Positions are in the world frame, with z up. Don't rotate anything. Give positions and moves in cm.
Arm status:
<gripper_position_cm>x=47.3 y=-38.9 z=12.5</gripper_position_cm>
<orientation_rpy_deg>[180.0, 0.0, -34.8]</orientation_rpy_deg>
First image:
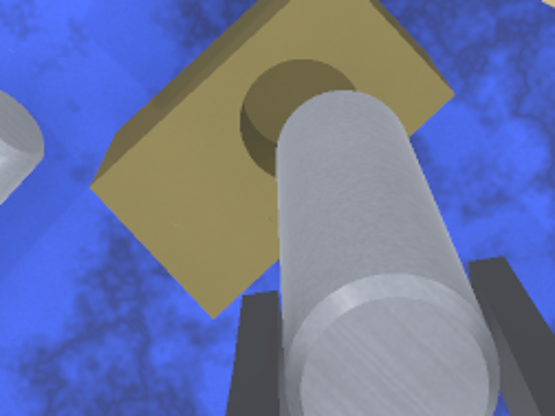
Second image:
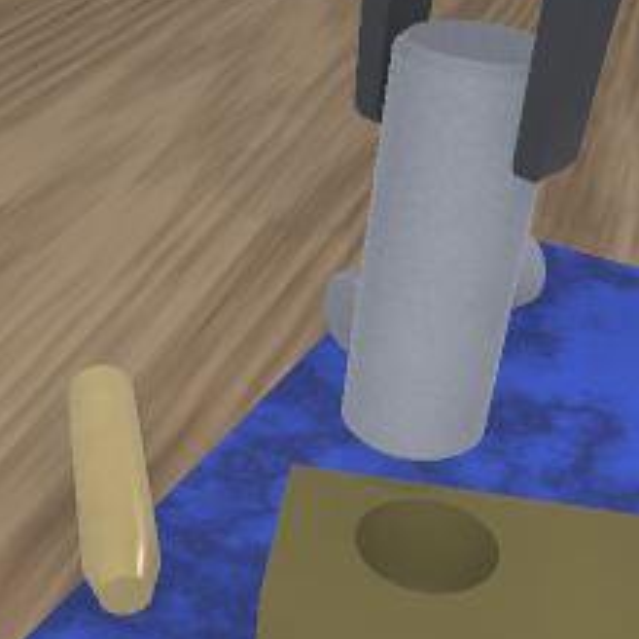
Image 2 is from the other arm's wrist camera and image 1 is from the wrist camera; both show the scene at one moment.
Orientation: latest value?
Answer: [180.0, 0.0, -34.8]
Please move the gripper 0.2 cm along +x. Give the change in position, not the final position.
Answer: x=0.2 y=0.0 z=0.0
